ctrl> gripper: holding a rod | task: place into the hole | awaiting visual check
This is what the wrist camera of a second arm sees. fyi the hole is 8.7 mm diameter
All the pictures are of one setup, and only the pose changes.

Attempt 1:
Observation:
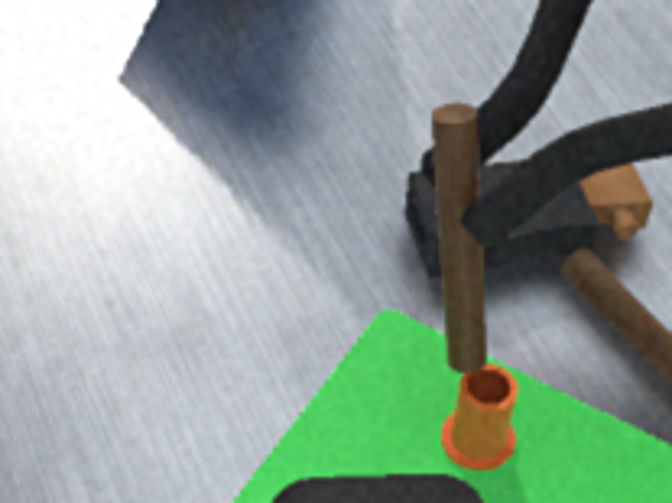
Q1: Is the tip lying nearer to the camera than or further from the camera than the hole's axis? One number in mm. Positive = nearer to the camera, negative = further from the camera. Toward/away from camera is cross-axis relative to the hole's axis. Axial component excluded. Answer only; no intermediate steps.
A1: -3

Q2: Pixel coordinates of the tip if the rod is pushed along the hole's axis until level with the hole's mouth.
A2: [466, 368]

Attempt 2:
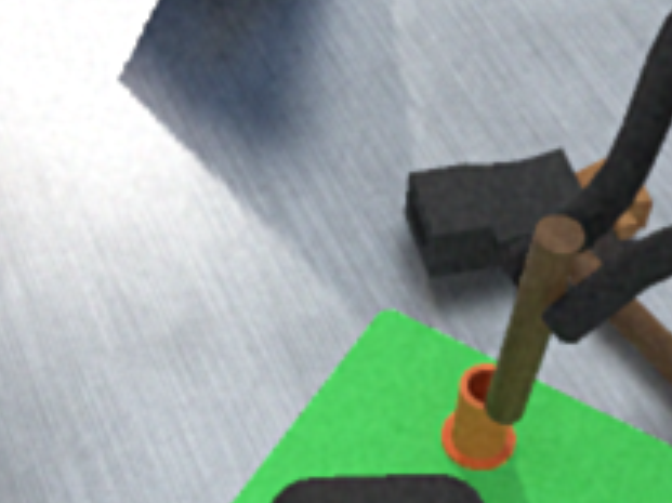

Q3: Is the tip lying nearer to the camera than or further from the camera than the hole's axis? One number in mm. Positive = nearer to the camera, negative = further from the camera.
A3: 5

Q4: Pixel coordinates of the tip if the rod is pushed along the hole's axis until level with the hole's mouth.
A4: [504, 410]

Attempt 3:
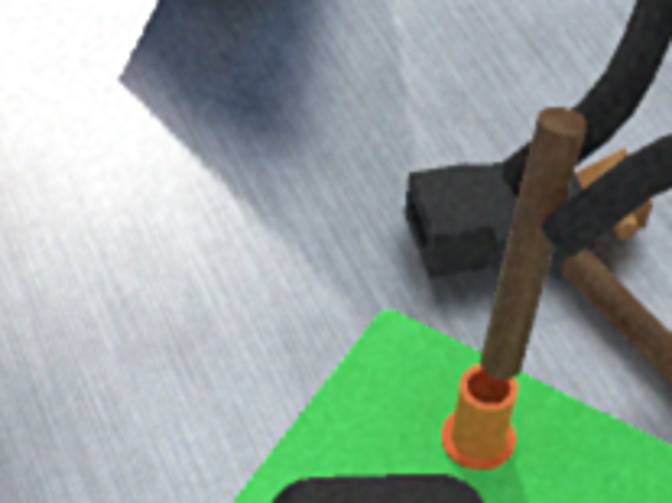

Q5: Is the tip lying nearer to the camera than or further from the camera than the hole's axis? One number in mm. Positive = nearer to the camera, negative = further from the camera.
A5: 5

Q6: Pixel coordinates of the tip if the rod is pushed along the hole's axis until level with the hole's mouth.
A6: [491, 409]

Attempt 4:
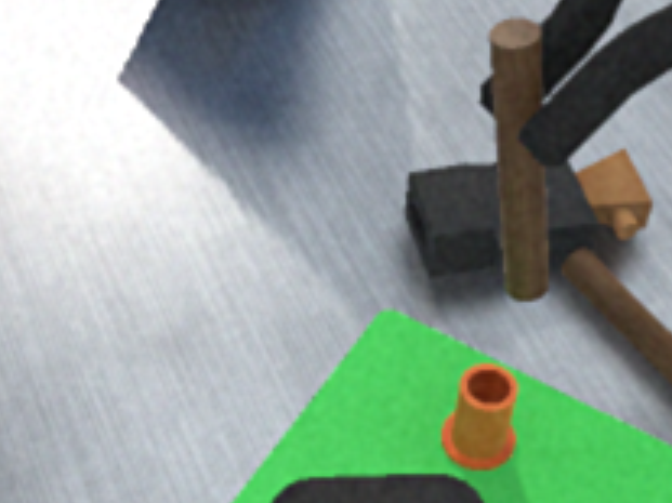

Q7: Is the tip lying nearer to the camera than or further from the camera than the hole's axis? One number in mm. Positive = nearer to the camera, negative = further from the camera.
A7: -3

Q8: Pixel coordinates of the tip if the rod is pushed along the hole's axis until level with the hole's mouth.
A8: [506, 379]

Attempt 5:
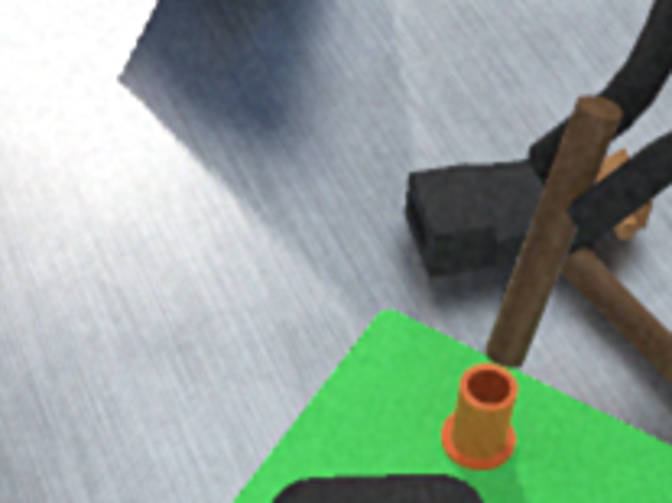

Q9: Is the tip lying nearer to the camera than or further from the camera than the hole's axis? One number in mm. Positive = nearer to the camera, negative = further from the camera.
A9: 0

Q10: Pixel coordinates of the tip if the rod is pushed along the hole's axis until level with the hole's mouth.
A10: [497, 386]

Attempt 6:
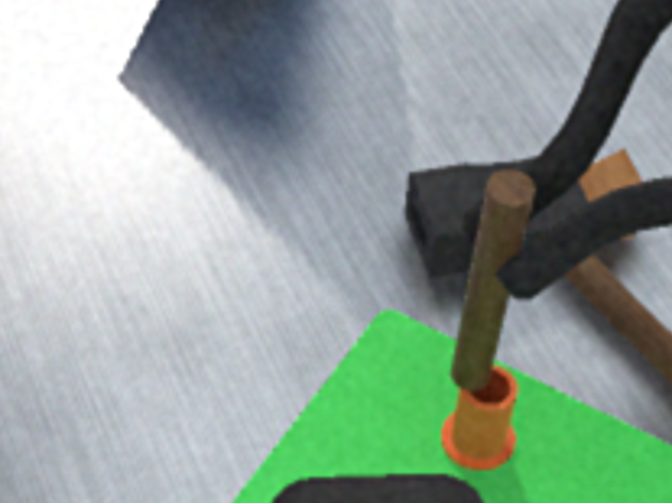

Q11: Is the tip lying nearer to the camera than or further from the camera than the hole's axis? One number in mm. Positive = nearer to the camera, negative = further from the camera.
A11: -1

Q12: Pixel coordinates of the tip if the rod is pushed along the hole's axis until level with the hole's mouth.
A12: [469, 378]
